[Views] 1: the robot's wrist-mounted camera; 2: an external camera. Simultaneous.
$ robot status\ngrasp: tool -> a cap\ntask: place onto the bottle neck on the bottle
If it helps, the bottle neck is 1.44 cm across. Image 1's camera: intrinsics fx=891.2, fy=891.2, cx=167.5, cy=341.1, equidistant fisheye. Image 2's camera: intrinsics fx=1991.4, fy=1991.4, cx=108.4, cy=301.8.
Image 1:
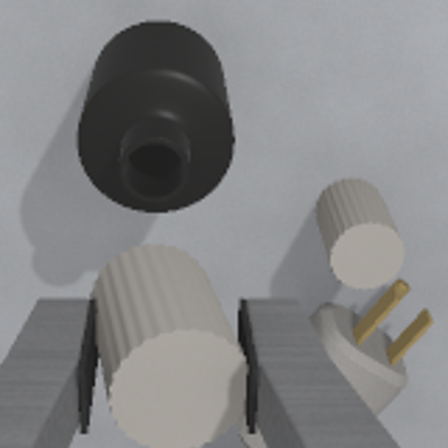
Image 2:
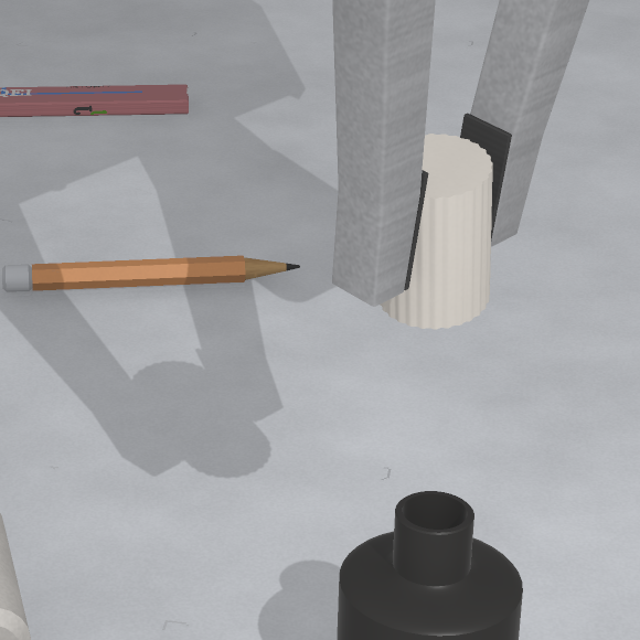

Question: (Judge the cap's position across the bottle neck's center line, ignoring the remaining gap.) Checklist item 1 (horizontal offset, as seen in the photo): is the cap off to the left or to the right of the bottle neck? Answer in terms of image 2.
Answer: Left
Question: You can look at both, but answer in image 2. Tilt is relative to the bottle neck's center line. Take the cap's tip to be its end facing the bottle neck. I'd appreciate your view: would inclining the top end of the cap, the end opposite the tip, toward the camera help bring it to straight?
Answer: No
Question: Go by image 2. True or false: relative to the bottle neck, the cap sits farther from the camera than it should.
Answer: True
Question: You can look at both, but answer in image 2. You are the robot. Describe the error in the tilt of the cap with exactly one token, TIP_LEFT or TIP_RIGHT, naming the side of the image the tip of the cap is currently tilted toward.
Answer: TIP_RIGHT
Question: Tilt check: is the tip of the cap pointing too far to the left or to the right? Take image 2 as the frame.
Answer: right
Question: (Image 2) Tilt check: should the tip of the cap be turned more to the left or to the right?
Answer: left
